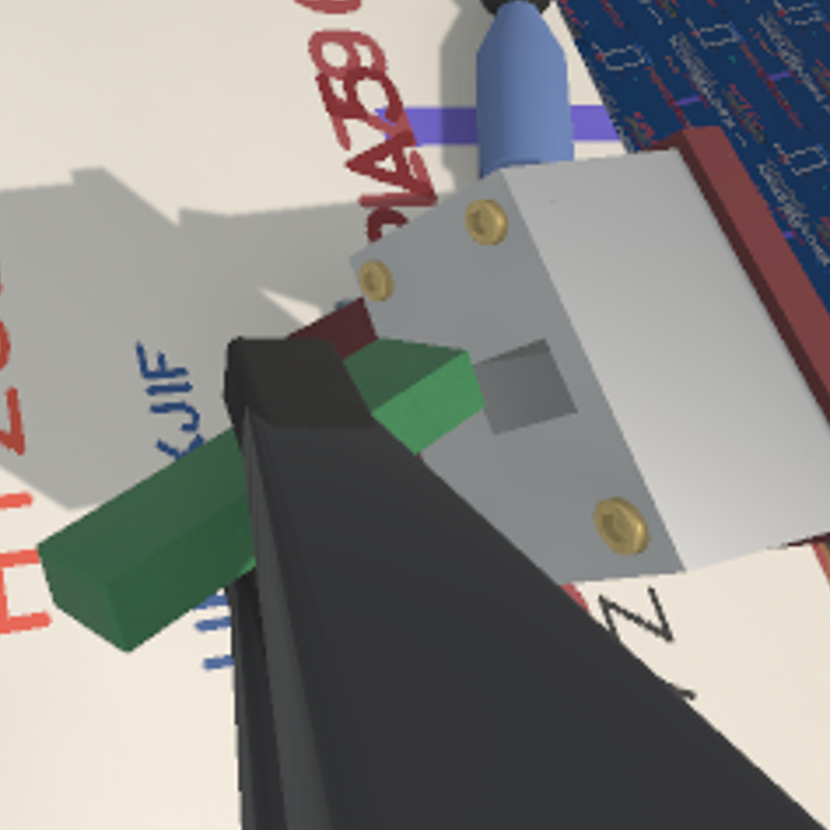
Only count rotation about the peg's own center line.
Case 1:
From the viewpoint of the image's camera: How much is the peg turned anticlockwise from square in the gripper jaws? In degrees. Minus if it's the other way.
22
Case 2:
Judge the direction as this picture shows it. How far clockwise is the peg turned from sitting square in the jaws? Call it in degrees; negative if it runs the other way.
-22
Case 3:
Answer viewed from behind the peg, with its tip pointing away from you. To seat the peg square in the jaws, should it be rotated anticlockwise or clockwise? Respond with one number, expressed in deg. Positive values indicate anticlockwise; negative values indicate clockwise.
-22
